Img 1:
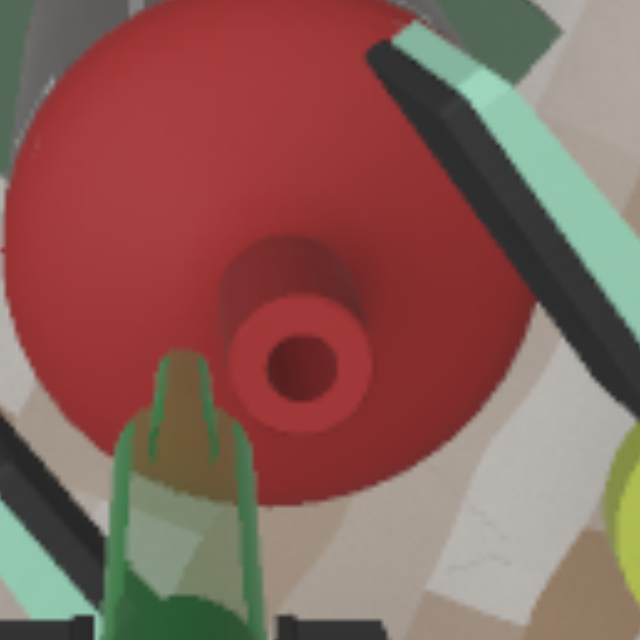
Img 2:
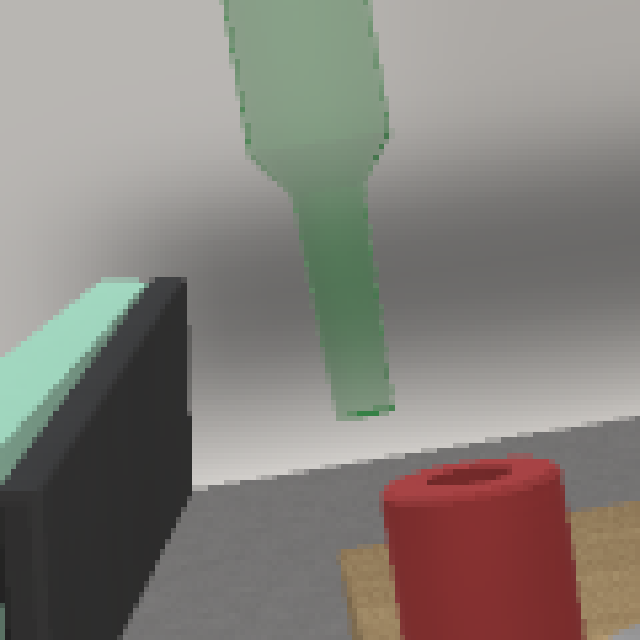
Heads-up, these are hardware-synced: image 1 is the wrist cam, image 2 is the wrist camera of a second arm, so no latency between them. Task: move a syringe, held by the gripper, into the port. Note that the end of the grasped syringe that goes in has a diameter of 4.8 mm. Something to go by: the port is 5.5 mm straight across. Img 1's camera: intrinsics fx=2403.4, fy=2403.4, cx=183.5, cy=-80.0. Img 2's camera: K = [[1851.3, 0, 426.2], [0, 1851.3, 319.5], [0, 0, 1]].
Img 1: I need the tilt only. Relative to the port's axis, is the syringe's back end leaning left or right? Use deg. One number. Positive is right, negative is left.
-2
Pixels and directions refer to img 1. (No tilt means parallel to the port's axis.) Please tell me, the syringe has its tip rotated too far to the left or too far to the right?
Too far to the right.
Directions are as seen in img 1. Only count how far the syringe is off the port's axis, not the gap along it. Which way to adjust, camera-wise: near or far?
Far.
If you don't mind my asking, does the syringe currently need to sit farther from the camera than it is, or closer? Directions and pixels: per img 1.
farther
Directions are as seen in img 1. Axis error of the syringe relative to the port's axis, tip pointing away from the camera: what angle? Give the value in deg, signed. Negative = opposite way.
+1
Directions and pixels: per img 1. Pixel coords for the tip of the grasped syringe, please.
(183, 373)
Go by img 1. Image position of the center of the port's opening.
(302, 368)
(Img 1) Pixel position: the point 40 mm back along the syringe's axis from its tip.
(183, 609)
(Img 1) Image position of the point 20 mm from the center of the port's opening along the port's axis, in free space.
(327, 471)
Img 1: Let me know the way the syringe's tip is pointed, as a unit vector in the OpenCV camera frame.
[0.00, -0.16, 0.99]
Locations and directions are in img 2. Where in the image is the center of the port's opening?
(469, 476)
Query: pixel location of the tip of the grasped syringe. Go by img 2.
(365, 413)
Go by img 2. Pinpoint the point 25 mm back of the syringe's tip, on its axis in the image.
(301, 35)
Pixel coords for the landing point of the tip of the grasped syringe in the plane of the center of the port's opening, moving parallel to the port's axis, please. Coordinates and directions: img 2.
(373, 470)
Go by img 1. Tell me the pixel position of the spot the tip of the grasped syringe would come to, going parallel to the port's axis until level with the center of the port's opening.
(181, 355)
